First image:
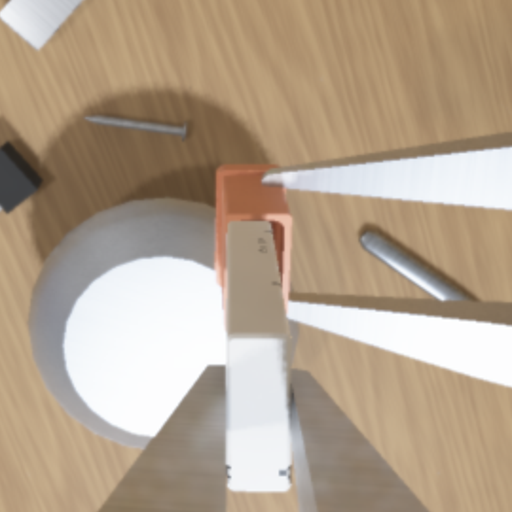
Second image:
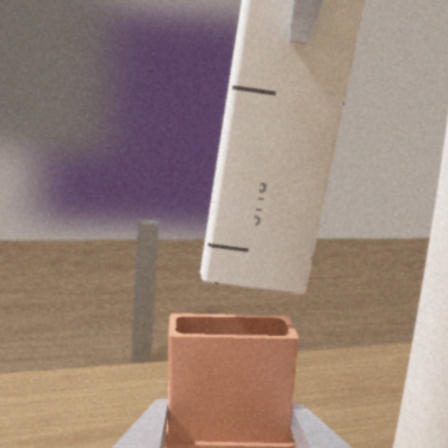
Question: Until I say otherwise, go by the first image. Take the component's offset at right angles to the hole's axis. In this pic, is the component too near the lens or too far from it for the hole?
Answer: Too near
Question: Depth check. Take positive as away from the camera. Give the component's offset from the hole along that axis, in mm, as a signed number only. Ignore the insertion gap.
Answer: -5
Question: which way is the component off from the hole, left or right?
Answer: left
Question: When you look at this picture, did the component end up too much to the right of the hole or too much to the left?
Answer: left
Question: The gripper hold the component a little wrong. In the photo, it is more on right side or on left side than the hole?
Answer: Left side
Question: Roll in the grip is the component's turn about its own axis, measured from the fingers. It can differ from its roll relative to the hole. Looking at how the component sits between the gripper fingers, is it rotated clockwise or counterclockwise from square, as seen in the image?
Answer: Counterclockwise
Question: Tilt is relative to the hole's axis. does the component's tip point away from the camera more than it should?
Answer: yes
